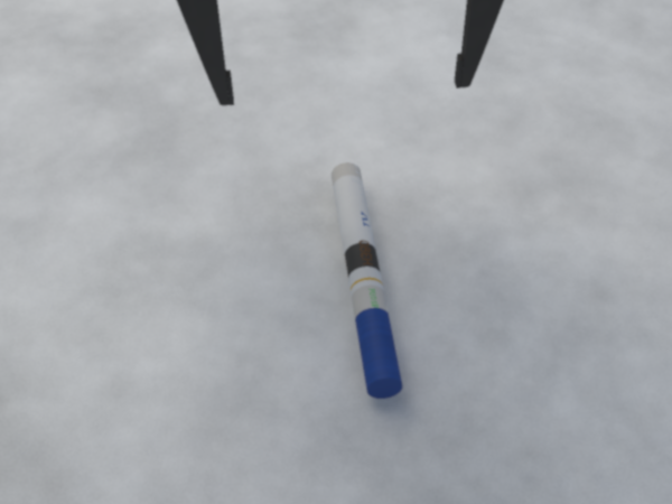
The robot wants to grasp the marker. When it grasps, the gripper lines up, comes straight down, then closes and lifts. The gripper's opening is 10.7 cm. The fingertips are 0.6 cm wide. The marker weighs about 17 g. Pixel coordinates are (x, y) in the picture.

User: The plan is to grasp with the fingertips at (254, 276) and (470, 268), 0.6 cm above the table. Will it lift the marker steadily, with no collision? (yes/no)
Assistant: yes
